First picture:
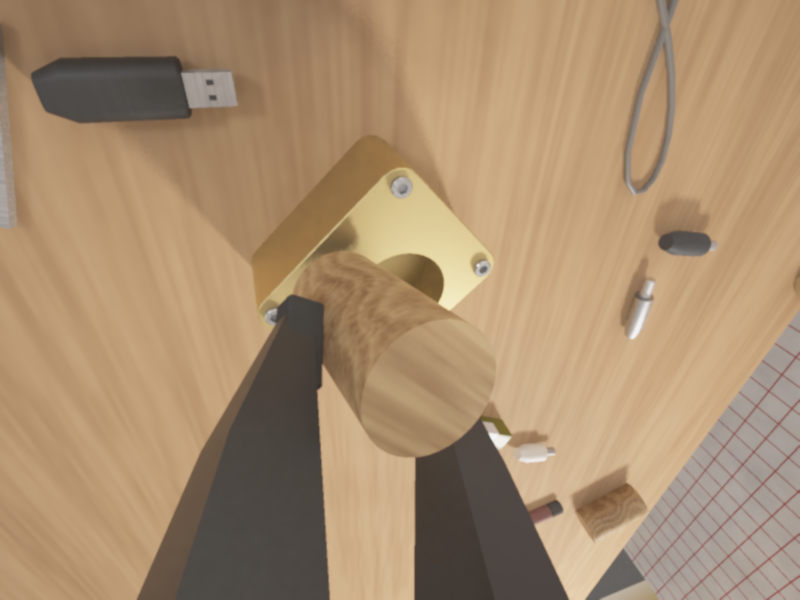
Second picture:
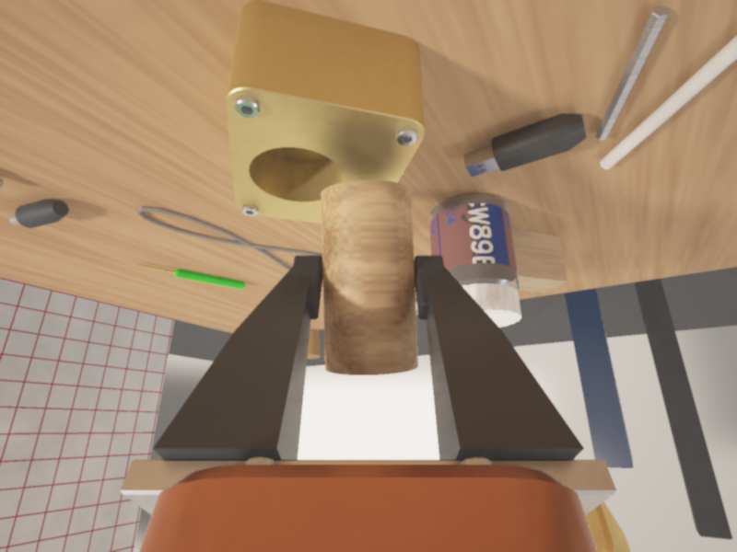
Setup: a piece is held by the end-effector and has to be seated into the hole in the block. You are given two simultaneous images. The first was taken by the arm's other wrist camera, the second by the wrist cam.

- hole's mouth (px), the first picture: (401, 294)
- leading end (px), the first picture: (340, 299)
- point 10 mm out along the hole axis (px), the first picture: (411, 312)
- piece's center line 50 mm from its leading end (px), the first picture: (426, 384)
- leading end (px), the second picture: (366, 193)
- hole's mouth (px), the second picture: (296, 177)
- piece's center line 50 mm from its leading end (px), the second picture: (371, 357)
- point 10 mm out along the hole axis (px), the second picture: (294, 204)
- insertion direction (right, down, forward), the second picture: [0.00, -0.93, 0.36]
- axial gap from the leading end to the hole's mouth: 8.7 mm
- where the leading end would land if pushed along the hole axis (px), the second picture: (366, 170)
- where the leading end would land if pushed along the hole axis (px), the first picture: (334, 282)
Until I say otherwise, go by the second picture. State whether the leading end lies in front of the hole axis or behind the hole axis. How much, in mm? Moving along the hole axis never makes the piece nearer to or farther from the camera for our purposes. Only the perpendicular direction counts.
in front, 6.4 mm
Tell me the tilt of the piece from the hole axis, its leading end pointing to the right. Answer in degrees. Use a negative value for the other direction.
-4
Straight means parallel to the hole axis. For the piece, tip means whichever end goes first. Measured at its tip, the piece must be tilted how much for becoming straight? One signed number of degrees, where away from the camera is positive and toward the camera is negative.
+17°
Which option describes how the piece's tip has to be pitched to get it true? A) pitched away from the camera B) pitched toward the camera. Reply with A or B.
A
